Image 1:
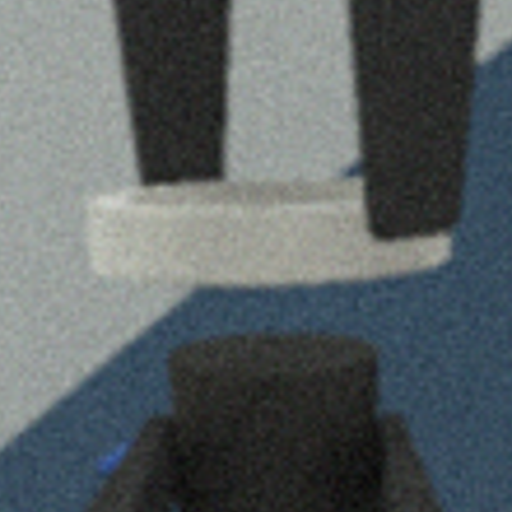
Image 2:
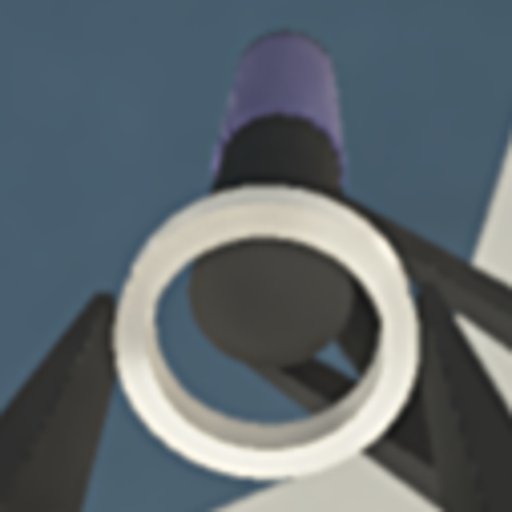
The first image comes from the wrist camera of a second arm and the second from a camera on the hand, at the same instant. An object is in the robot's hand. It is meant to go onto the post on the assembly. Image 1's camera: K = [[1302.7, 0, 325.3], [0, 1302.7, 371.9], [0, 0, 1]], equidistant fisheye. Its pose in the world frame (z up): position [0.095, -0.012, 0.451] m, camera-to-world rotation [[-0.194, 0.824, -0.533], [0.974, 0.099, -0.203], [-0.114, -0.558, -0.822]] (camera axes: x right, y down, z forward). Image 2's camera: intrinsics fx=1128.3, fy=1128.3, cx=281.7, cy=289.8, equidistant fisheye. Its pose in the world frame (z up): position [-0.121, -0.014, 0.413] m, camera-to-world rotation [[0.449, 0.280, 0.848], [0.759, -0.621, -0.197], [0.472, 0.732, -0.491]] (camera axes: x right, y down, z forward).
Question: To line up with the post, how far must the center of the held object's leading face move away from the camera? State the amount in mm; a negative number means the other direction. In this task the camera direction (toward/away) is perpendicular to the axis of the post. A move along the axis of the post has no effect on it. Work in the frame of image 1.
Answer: 0.0

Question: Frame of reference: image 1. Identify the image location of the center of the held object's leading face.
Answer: [270, 258]

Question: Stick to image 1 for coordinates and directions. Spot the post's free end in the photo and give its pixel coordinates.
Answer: [273, 352]

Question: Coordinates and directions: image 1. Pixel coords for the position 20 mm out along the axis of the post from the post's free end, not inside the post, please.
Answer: [267, 173]

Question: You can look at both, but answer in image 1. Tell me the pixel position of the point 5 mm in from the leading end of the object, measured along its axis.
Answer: [268, 213]

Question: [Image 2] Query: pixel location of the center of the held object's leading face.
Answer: [267, 325]

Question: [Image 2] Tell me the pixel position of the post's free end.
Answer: [270, 294]

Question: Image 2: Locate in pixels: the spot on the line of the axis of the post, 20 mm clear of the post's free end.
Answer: [265, 356]

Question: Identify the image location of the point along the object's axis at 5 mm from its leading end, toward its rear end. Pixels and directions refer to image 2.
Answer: [266, 341]

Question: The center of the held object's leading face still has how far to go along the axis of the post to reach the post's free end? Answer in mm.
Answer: 10.6 mm

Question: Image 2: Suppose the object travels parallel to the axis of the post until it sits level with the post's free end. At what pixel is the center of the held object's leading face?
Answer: [270, 294]

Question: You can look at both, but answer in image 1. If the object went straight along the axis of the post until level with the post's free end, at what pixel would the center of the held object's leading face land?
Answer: [273, 352]
